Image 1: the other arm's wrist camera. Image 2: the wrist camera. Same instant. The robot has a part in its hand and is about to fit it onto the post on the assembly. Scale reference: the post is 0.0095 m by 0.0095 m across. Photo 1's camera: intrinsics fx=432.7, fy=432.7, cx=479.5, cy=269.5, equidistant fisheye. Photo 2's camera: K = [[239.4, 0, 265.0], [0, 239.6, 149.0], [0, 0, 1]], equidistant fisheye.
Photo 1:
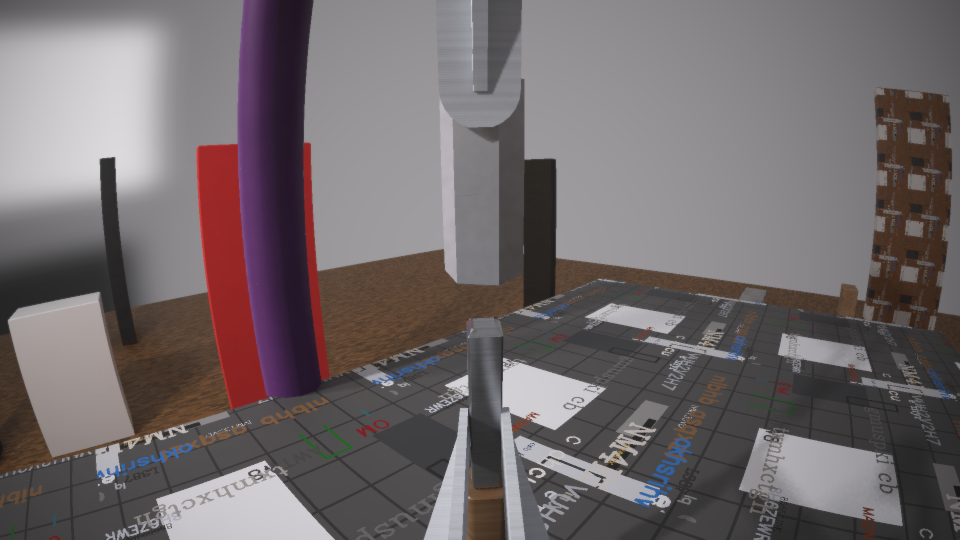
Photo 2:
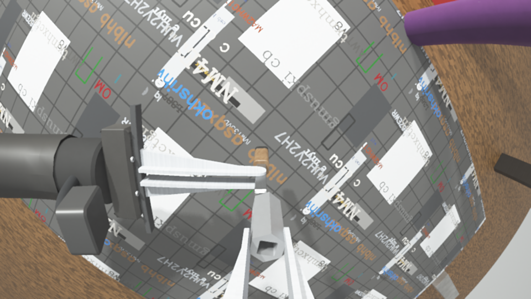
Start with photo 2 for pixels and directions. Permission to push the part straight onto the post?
Not yet. Roll the part 12.7° counterclockwise, as seen from its rear end. Move the part 4.2 mm left. Then slide it straight on.
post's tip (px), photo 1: (484, 322)
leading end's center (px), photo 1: (483, 272)
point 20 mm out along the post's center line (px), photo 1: (483, 251)
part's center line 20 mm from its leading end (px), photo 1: (482, 198)
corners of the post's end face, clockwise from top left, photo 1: (469, 316), (497, 315), (500, 328), (470, 330)
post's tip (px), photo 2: (260, 196)
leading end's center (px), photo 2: (266, 204)
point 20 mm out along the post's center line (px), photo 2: (260, 209)
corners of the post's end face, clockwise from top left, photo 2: (255, 191), (265, 191), (265, 200), (255, 200)
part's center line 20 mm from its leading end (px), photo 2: (266, 219)
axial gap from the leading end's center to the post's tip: 12.8 mm
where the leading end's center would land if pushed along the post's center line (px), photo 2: (266, 196)
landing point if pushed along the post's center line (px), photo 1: (483, 315)
